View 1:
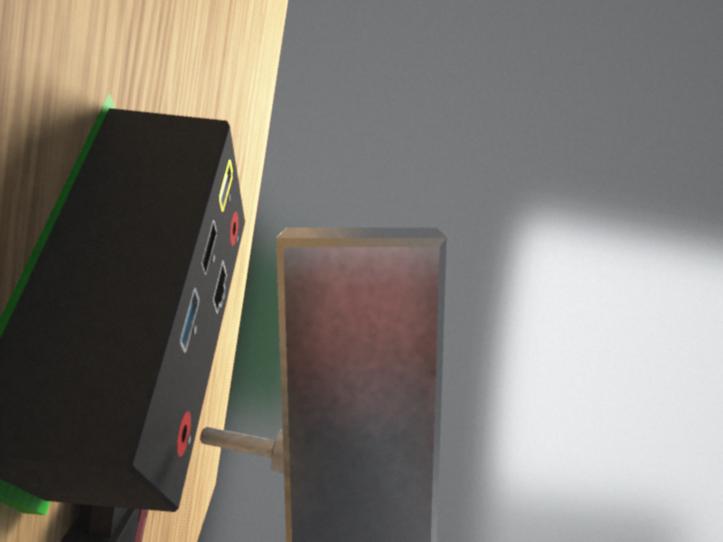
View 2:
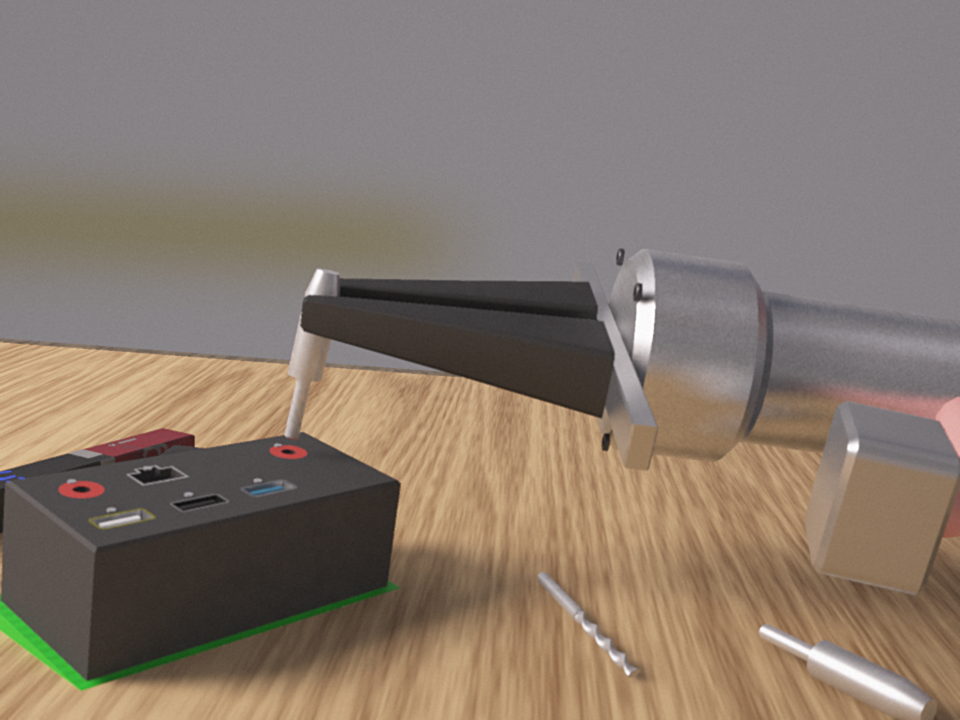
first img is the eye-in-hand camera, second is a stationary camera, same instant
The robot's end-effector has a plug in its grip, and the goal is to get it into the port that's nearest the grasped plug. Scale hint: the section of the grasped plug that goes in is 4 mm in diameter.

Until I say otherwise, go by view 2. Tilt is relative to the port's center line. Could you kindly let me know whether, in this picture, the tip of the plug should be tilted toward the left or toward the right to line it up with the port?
The tip should be tilted toward the right.
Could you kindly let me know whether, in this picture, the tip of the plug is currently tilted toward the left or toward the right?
The tip is tilted toward the left.
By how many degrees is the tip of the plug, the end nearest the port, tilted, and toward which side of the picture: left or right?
6.1° to the left
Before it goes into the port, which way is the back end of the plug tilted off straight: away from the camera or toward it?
The back end is tilted 3.0° away from the camera.
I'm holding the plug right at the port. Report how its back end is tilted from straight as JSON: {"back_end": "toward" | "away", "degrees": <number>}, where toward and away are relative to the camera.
{"back_end": "away", "degrees": 3.0}
